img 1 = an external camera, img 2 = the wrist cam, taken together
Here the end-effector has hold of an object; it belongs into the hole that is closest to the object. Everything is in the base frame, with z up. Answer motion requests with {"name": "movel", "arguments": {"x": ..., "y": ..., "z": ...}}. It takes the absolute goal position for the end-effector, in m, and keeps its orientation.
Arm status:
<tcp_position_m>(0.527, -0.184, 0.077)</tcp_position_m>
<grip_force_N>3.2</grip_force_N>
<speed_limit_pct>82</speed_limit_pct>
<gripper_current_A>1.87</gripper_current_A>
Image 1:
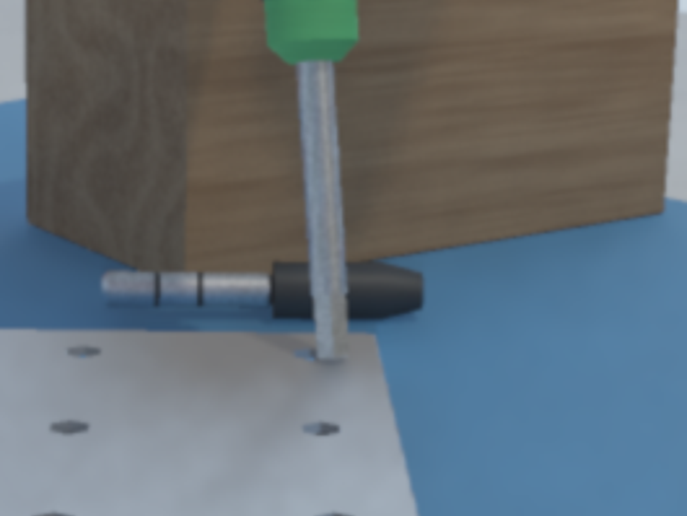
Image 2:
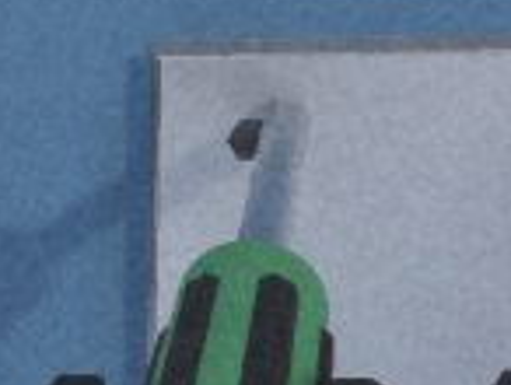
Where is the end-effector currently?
(0.527, -0.184, 0.077)
